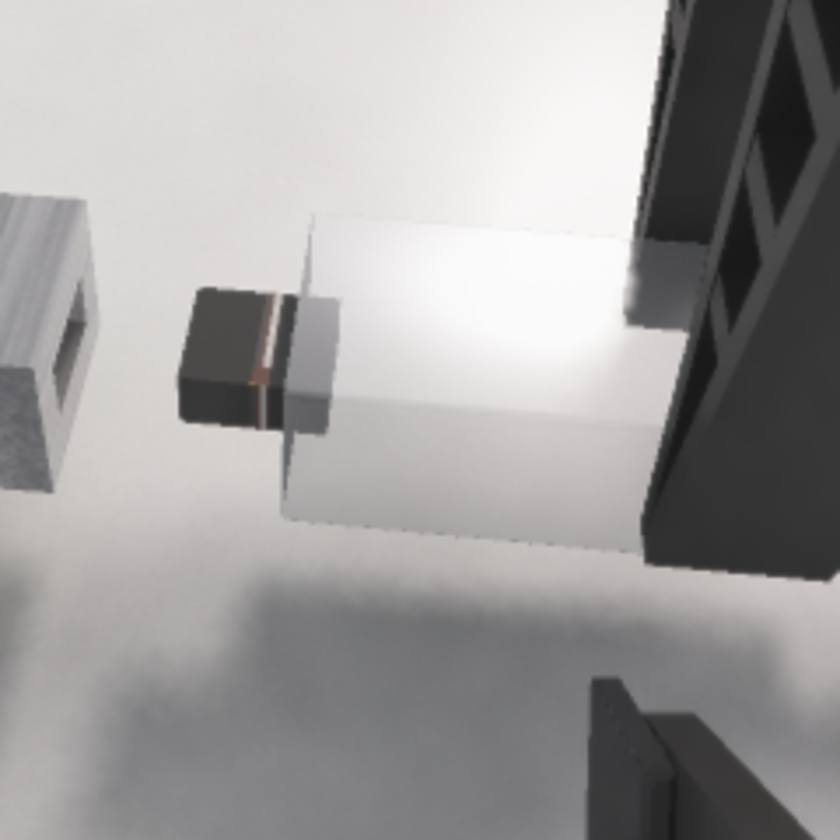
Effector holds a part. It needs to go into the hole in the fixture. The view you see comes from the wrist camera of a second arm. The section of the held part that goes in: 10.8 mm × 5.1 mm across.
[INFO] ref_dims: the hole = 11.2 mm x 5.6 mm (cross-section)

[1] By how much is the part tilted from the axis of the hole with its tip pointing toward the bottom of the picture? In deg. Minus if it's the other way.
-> -1
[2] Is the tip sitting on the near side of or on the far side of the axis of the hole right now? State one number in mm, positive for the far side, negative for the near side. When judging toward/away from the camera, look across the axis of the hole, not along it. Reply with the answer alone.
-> 0.0
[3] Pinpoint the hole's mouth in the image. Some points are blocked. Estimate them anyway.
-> (70, 344)
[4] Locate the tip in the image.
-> (188, 353)
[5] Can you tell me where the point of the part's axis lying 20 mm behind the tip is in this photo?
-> (431, 375)
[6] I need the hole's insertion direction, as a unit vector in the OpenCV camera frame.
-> [-1.00, -0.08, 0.05]
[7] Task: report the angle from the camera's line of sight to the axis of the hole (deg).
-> 78
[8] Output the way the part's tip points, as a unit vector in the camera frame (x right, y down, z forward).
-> [-0.99, -0.09, 0.05]
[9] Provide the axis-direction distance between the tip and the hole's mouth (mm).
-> 9.8
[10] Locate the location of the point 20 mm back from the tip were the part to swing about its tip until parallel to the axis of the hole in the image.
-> (431, 372)
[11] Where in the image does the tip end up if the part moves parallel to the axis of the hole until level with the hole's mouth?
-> (70, 343)
